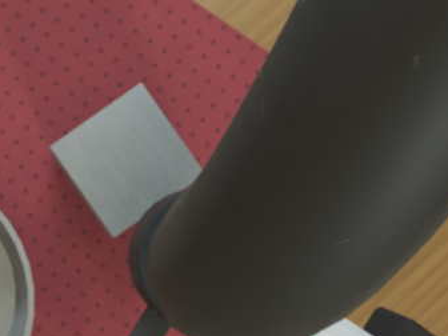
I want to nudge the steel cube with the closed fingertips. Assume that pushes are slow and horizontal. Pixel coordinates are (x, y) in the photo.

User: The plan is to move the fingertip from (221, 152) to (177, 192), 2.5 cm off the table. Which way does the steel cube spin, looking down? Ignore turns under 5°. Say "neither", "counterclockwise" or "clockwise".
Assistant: clockwise
